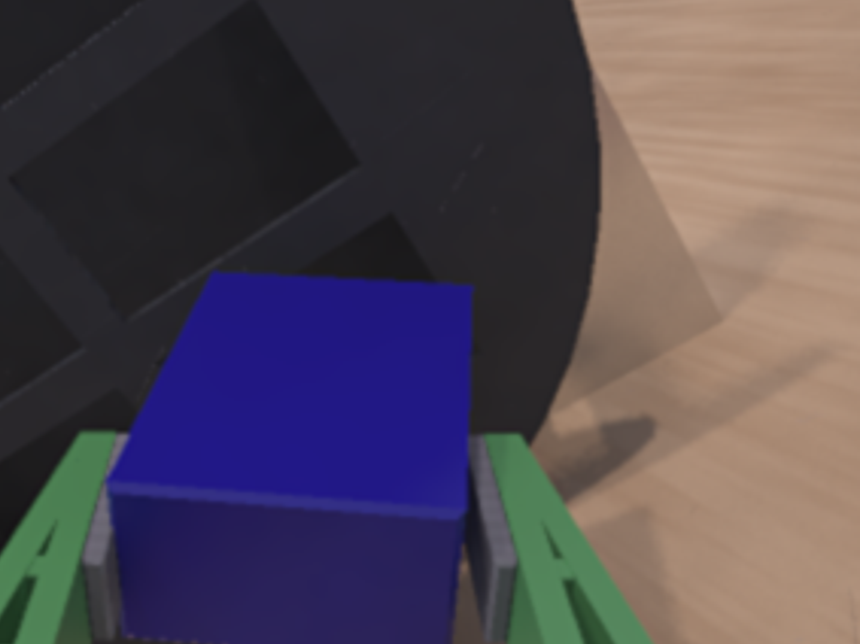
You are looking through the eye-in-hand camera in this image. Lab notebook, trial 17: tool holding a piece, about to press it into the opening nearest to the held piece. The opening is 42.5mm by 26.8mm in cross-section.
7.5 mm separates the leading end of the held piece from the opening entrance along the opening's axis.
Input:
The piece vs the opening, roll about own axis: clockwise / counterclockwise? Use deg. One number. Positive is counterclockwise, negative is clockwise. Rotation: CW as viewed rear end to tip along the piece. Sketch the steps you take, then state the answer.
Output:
Across its tip, its midline runs from [221, 336] to [460, 350]
Matched to the opening, that would run from [243, 395] to [444, 286]
So it's rolled about 34° clockwise
Final answer: -34
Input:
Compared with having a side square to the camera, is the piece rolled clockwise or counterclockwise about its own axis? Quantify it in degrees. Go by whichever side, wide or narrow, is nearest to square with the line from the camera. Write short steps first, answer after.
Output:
Across its tip, its midline runs from [221, 336] to [460, 350]
Square to the camera, that would run from [223, 315] to [455, 371]
So it's rolled about 11° counterclockwise
Final answer: 11 degrees counterclockwise
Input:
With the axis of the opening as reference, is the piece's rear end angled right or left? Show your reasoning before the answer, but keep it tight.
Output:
Tip at [339, 343]
50 mm back along its center line: [290, 544]
If it were straight, that would be at [351, 537]
The difference has a component of 62.0 px left
At about 9.27 px/mm, that's 62.0 / 9.27 = 6.7 mm
Its rear end leans asin(6.7 / 50) = 8° that way, so its tip points right
Final answer: Left
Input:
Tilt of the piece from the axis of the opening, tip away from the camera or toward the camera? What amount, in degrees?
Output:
1 degree toward
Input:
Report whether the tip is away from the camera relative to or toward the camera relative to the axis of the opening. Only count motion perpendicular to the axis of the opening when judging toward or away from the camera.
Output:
Toward
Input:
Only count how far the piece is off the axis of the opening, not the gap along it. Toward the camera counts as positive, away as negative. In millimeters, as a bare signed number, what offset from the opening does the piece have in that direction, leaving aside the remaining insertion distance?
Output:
5.7
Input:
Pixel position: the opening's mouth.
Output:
[318, 358]
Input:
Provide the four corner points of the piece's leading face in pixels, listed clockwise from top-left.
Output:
[219, 275], [465, 288], [454, 408], [223, 393]
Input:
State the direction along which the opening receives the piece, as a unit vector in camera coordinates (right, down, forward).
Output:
[0.02, -0.53, 0.85]
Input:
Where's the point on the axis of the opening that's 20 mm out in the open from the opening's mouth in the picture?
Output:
[320, 420]
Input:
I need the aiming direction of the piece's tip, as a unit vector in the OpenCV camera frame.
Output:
[0.15, -0.54, 0.82]
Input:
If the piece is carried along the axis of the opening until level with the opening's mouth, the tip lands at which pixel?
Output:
[337, 322]
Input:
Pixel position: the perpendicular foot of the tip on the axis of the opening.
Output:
[319, 380]
